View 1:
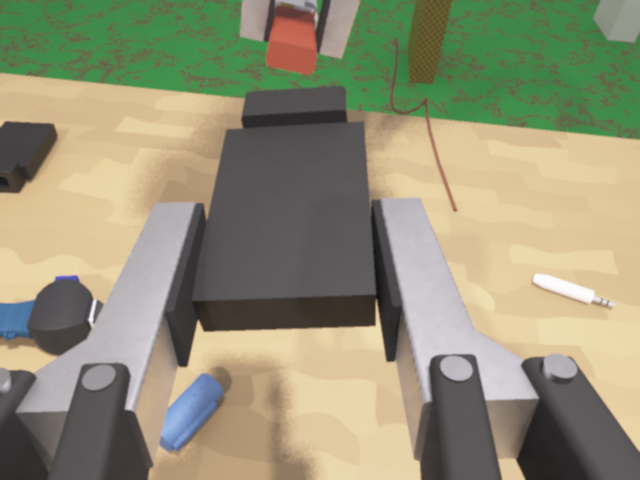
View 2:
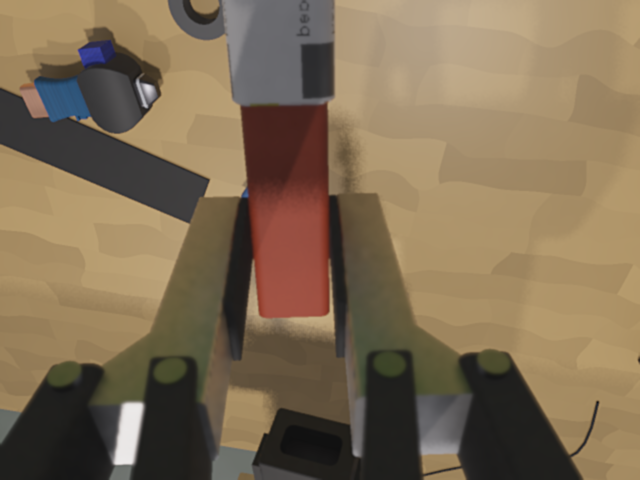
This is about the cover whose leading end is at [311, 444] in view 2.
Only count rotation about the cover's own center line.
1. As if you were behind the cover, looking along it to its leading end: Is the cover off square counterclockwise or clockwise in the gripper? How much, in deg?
counterclockwise, 4°
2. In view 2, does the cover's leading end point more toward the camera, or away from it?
toward
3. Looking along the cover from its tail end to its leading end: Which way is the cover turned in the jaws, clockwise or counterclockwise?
counterclockwise
